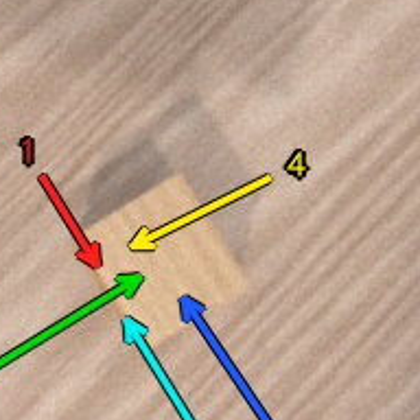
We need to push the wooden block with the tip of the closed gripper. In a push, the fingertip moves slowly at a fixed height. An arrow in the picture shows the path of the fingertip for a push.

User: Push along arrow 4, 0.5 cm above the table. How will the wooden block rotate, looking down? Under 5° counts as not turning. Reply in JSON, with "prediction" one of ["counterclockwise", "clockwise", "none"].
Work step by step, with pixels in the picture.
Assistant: The push goes from (268, 178) to (133, 246).
In the picture, it goes mostly left.
The center of mass is at (158, 266). Projected to the push's height, it's at (155, 269).
The push's line passes above the center of mass.
Pushing left, above the center of mass, turns it counterclockwise.
Answer: {"prediction": "counterclockwise"}
